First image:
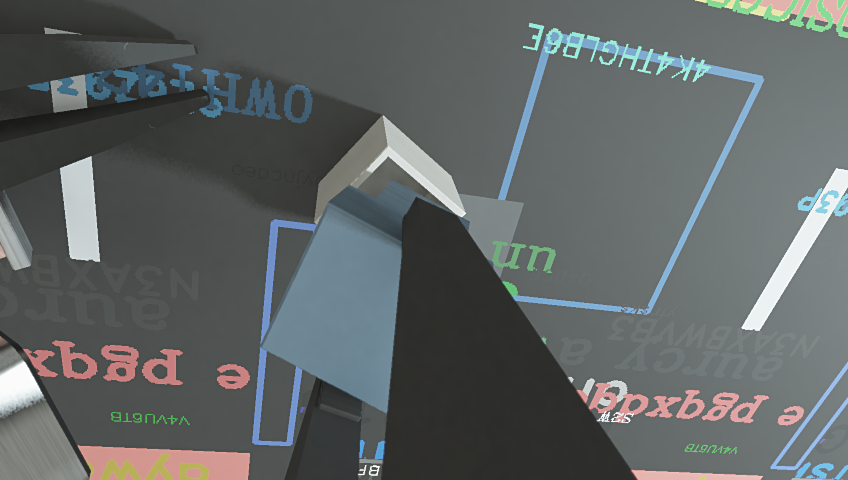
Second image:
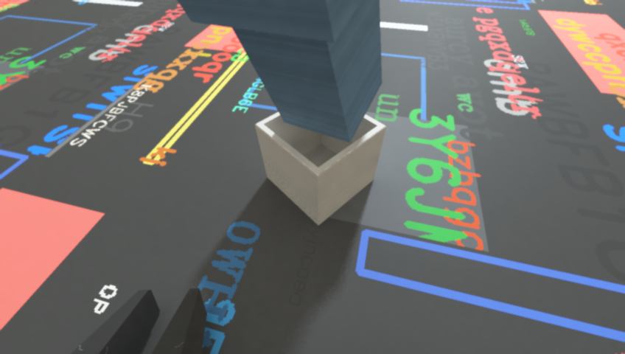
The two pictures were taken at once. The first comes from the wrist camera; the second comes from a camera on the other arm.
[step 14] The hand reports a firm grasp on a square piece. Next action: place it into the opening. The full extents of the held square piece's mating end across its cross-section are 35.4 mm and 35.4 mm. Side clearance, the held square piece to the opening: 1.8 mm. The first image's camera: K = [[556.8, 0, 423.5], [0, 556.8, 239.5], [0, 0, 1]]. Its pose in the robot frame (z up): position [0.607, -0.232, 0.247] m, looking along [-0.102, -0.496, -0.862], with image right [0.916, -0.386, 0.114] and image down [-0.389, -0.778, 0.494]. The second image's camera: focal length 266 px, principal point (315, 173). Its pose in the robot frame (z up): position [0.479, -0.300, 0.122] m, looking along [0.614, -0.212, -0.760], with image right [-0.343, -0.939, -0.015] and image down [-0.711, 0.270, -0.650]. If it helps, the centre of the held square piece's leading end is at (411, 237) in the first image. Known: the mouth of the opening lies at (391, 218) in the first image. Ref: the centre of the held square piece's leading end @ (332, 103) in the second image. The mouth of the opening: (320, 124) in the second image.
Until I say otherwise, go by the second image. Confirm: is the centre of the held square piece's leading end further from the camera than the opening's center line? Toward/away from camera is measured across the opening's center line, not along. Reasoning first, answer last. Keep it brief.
The second image: tip at (332, 103), opening at (320, 124)
The first image: tip at (411, 237), opening at (391, 218)
Let g be the gap along the axis, d the offset away from the second image's camera, and s the offset to the right in the second image
s ≈ 5.8 mm
In the second image it looks 10.3 mm out along the axis: 0.78 g + 0.63 d - 0.02 s = 10.3
In the first image it looks 7.4 mm across the axis (right is positive): 1.0 d - 0.08 s = 7.4
Solving: g = 7.0 mm, d = 7.9 mm
=> Yes

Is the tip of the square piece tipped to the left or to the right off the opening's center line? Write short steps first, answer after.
Tip at (332, 103)
30 mm back along its center line: (318, 49)
If it were straight, that would be at (335, 38)
The difference has a component of 16.7 px to the left
At about 2.58 px/mm, that's 16.7 / 2.58 = 6.5 mm
Its rear end leans asin(6.5 / 30) = 13° that way, so its tip points to the right
=> Right

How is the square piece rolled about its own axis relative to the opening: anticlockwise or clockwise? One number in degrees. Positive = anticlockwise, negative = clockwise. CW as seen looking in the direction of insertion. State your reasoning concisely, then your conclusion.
Across its tip, its midline runs from (301, 95) to (366, 111)
Matched to the opening, that would run from (307, 88) to (360, 120)
So it's rolled about 17° anticlockwise
=> 17

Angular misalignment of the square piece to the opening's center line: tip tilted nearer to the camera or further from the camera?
Further

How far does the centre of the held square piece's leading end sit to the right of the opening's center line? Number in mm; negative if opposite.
5.8
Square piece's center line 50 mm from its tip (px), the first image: (389, 281)
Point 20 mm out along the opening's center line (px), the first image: (394, 242)
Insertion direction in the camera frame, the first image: [-0.11, -0.49, 0.86]
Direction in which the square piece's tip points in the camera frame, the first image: [0.12, -0.30, 0.95]
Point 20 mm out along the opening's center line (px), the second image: (319, 87)
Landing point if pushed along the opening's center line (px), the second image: (331, 114)
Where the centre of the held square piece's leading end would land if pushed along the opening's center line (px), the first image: (410, 229)

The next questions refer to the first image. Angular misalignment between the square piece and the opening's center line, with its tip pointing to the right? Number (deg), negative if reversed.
12

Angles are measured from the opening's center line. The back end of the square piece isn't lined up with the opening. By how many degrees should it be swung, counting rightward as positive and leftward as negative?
+12°
